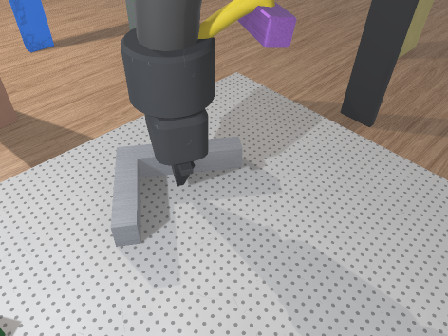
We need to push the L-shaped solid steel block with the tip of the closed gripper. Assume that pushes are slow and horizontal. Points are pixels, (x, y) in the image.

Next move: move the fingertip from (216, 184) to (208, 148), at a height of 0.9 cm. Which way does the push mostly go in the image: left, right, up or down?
up

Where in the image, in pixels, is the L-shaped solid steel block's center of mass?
(161, 172)

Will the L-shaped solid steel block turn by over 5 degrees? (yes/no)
yes
